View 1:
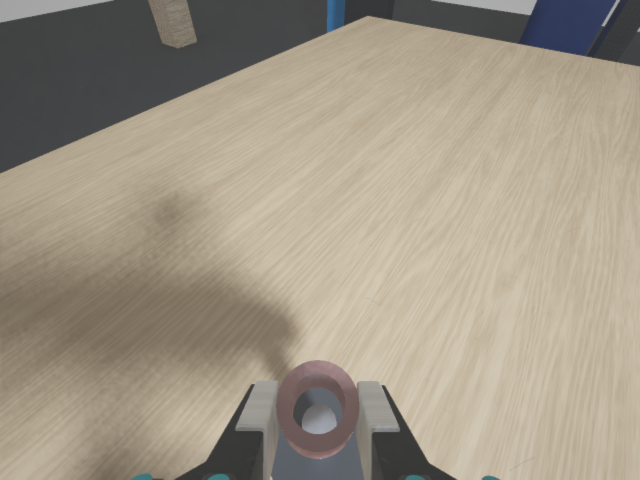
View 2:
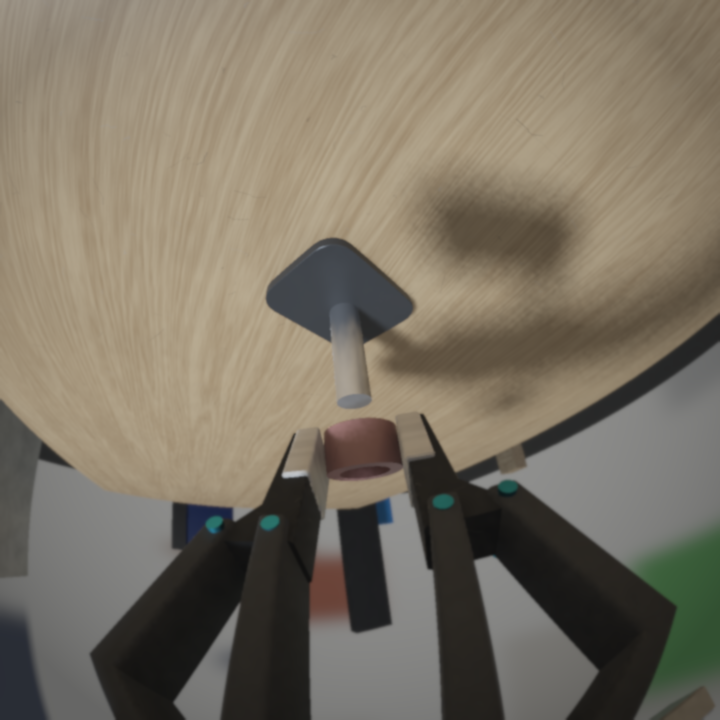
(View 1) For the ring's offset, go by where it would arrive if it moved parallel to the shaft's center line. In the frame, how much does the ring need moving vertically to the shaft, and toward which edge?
0.8 mm, toward the bottom edge
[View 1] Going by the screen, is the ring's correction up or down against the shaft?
The correction is down on the screen.
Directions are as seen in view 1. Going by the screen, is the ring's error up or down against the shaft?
The error is up on the screen.
